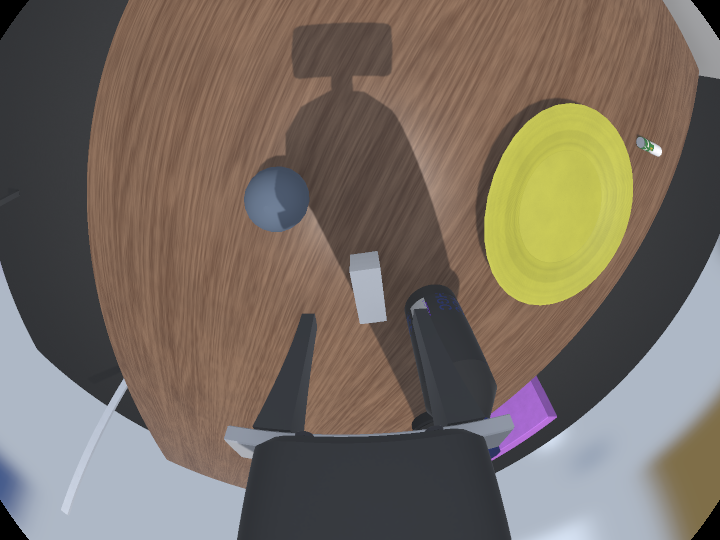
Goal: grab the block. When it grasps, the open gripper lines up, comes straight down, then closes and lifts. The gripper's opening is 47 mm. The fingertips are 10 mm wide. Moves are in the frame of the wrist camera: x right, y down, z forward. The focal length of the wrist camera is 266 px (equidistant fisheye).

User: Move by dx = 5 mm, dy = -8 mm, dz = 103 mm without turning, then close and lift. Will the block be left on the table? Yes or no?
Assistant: No

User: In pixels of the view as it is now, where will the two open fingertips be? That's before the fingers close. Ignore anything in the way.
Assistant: (341, 288) and (395, 285)

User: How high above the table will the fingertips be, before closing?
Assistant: 13 mm
